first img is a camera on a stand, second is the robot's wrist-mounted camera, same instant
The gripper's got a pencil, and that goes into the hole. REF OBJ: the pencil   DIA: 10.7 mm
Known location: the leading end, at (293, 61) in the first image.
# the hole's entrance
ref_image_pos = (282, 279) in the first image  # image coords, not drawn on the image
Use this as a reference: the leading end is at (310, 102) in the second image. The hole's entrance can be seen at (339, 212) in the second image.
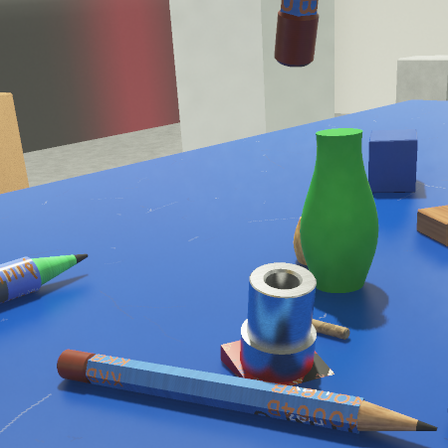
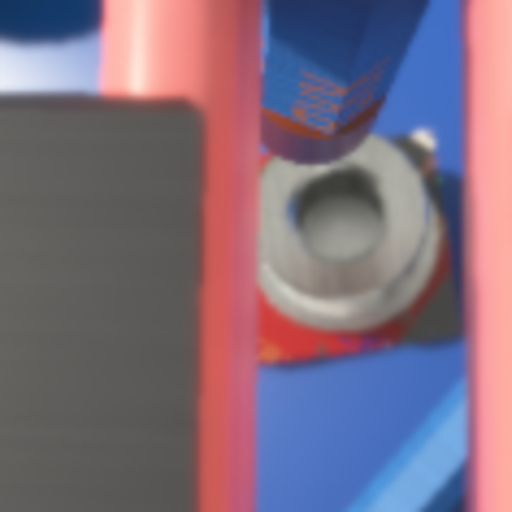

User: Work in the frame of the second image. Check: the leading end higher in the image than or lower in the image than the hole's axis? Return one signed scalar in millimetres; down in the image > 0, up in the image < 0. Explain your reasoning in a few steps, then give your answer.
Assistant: Leading end at (310, 102), hole at (339, 212)
Gap along the axis ≈ 68.2 mm
Pushed straight in, it lands at (328, 223)
Its miss has a component of 11.1 px down in the image
Scale that way ≈ 8.05 px/mm
Offset = 11.1 / 8.05 = 1.4 mm
Final answer: 1.4

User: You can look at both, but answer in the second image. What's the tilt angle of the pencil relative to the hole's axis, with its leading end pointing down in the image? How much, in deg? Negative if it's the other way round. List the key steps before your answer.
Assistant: Leading end at (310, 102)
20 mm back along its center line: (326, 36)
If it were straight, that would be at (300, 36)
The difference has a component of 0.1 px up in the image
At about 14.39 px/mm, that's 0.1 / 14.39 = 0.0 mm
Its rear end leans asin(0.0 / 20) = 0° that way
Final answer: 0
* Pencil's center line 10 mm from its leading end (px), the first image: (297, 22)
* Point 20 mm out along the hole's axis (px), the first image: (287, 223)
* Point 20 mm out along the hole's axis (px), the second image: (336, 185)
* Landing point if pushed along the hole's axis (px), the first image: (277, 277)
